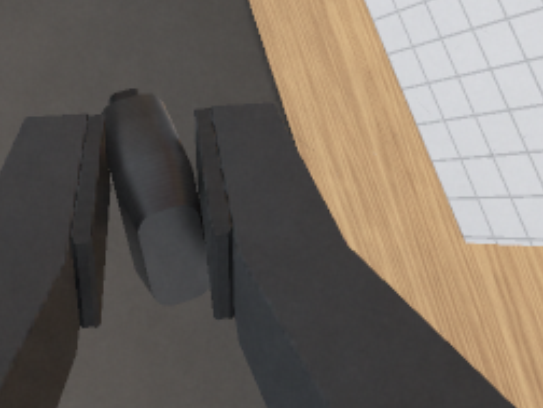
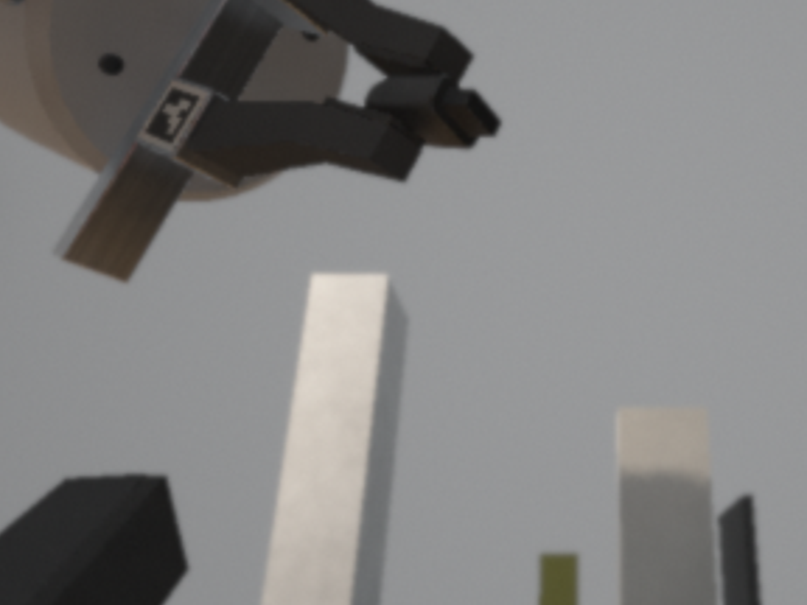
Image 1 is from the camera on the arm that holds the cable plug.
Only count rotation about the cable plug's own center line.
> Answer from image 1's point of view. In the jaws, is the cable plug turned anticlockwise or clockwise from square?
anticlockwise
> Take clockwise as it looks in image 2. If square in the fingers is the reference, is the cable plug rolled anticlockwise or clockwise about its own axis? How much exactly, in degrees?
8 deg clockwise
